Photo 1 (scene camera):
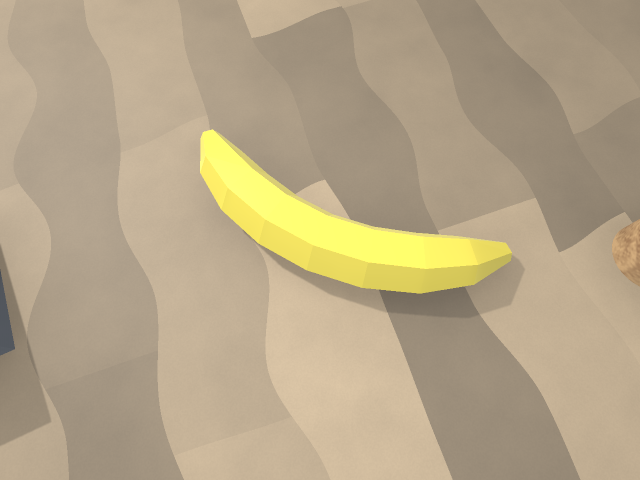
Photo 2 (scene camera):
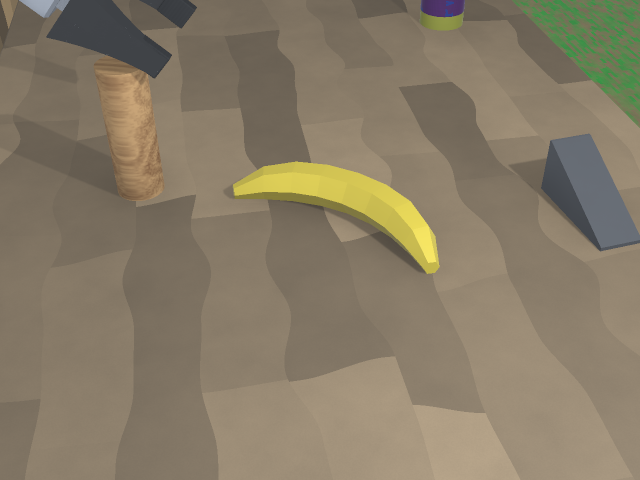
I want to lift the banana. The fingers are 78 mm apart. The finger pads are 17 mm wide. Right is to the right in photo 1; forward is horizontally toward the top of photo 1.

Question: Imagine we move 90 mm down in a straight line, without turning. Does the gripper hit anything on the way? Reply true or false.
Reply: true
